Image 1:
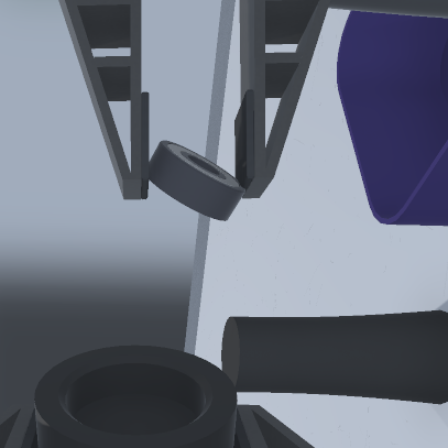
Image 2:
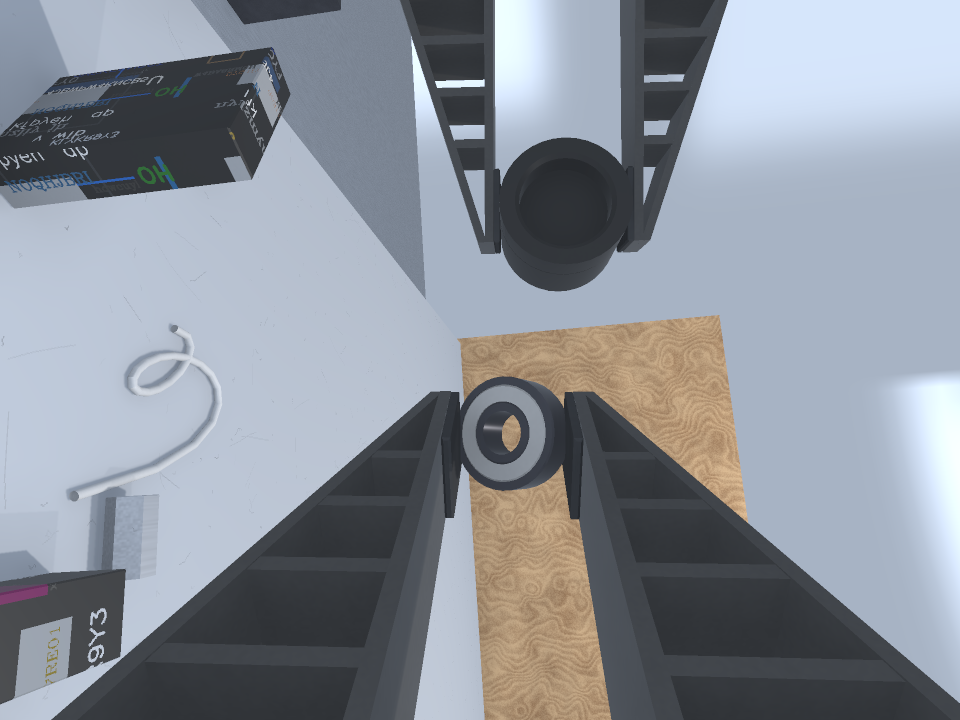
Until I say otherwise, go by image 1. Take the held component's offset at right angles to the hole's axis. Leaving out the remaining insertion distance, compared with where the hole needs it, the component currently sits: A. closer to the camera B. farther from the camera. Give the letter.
B
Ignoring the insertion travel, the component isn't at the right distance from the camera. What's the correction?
Bring it closer to the camera.
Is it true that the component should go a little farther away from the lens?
No
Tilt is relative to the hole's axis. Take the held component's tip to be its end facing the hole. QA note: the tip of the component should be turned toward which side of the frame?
Right
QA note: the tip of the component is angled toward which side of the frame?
Left
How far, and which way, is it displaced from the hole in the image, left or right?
8 mm right
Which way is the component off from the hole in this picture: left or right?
right
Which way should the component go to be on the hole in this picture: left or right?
left
